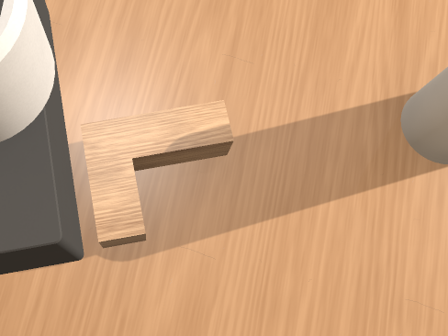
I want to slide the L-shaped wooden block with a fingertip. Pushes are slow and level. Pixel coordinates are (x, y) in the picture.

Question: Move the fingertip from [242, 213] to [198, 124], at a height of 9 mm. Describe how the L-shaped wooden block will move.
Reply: It slides, and turns counterclockwise by about 25° (seen from above).
